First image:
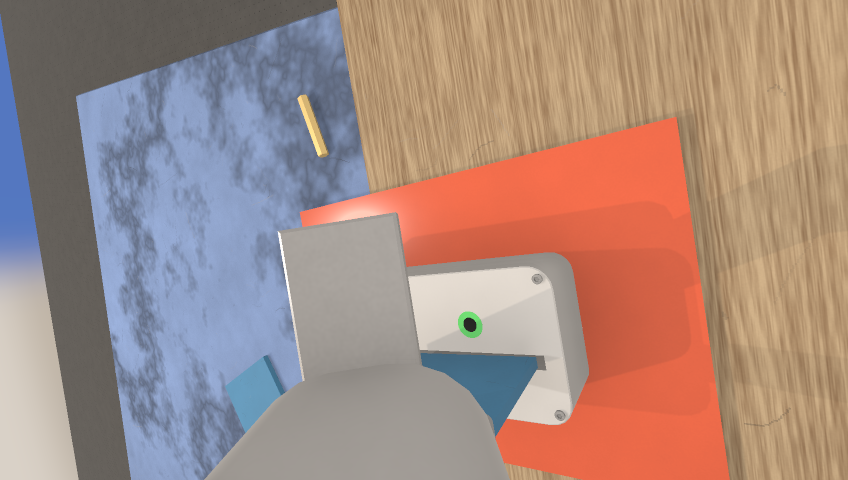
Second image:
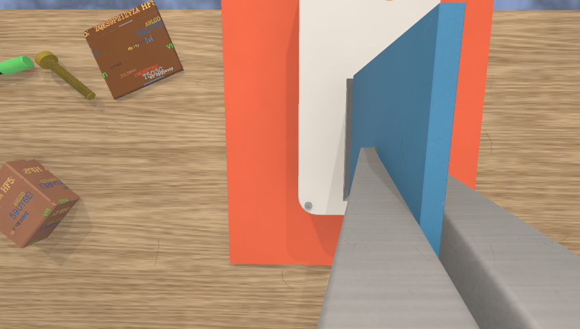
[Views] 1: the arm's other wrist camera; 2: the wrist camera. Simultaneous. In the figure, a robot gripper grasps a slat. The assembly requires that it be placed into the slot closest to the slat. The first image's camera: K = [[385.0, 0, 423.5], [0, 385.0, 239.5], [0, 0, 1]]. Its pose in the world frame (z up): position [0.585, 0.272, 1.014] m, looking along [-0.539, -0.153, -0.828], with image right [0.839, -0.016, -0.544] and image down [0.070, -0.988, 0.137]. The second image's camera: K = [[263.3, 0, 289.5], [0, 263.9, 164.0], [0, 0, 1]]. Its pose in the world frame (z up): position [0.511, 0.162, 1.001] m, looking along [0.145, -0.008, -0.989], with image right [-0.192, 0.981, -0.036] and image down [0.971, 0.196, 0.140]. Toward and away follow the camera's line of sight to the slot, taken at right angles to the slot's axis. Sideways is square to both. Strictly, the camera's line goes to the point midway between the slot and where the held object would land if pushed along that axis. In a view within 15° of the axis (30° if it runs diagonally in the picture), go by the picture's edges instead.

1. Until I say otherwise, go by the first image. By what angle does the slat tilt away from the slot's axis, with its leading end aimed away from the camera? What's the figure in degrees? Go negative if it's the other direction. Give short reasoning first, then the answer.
If it were straight, the slat would be seen about 36° from end-on
It's seen about 35° from end-on
Its rear end leans 36 - 35 = 1° nearer to the camera, so its leading end points further from the camera
So: 1
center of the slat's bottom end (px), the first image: (469, 359)
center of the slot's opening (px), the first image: (476, 359)
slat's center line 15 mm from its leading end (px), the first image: (454, 373)
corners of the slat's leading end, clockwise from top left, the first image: (411, 352), (536, 356), (538, 367), (413, 361)
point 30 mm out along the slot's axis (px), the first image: (443, 388)
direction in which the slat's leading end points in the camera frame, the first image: [0.51, -0.15, 0.85]
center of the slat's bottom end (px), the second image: (355, 139)
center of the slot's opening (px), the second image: (350, 141)
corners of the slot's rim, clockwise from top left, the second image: (346, 78), (359, 78), (354, 201), (343, 201)
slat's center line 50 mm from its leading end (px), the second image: (385, 152)
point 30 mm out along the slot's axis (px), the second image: (364, 145)
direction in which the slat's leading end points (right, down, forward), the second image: [0.05, -0.17, 0.98]
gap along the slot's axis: 4.0 mm
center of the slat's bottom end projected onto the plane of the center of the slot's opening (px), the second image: (353, 139)
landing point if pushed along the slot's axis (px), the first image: (472, 355)
